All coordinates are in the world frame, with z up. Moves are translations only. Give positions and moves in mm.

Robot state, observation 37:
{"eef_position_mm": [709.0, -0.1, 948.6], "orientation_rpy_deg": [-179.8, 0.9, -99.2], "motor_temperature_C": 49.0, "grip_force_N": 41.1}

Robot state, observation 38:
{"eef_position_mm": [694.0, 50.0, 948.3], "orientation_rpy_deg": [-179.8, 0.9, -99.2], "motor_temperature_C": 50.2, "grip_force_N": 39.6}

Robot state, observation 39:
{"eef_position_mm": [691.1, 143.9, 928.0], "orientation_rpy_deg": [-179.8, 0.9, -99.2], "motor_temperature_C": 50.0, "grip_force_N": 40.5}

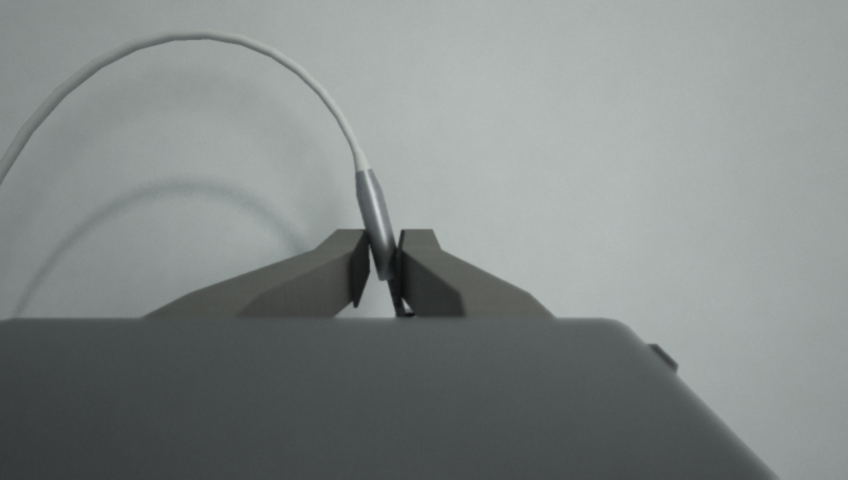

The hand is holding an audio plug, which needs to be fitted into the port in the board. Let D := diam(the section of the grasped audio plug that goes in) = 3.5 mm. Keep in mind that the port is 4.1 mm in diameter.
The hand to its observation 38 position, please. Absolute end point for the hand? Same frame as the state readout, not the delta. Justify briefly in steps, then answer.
Now at [691.1, 143.9, 928.0]
Move by [2.9, -93.9, 20.3]
x: 691.1 + 2.9 = 694.0
y: 143.9 - 93.9 = 50.0
z: 928.0 + 20.3 = 948.3
=> [694.0, 50.0, 948.3]

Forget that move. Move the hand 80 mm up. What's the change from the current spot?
[0.0, 0.0, 80.0]
